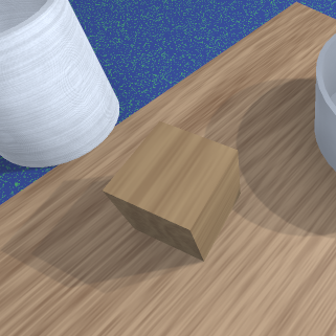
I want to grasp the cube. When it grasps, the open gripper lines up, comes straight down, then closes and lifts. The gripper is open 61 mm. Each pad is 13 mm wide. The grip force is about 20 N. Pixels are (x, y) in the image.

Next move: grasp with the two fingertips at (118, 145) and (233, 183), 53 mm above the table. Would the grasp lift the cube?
No
